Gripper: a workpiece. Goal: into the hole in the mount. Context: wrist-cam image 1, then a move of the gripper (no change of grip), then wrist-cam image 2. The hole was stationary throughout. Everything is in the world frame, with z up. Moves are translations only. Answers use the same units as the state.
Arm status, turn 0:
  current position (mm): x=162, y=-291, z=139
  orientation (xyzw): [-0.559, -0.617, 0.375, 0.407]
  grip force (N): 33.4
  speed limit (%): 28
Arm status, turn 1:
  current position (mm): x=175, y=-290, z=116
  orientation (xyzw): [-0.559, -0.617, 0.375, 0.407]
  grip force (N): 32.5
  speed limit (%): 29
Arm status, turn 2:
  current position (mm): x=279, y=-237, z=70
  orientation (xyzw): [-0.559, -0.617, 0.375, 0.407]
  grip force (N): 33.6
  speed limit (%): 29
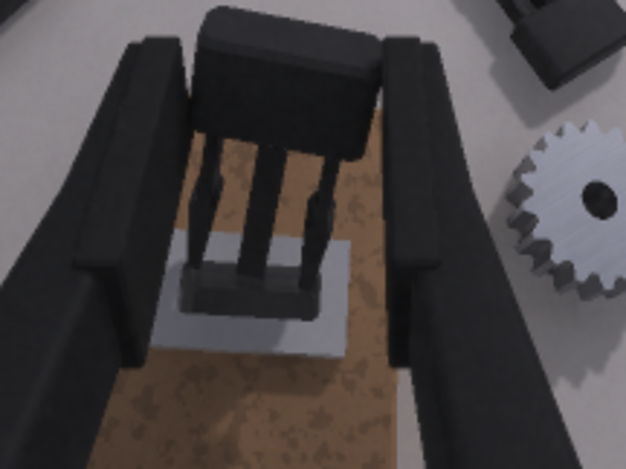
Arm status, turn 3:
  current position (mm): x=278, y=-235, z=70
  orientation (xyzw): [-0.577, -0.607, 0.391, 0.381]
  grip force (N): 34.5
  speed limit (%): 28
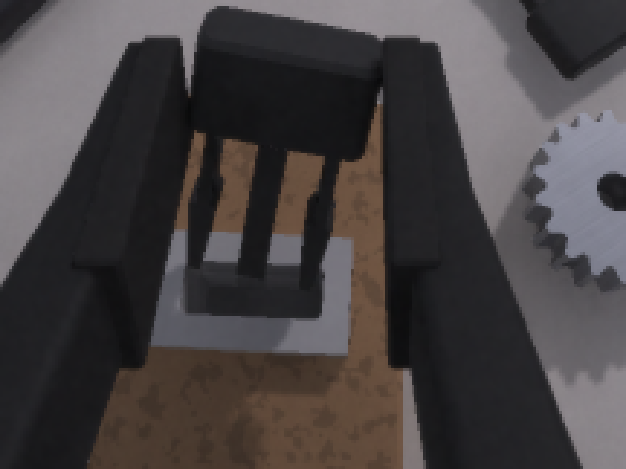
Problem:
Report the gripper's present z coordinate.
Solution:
70 mm
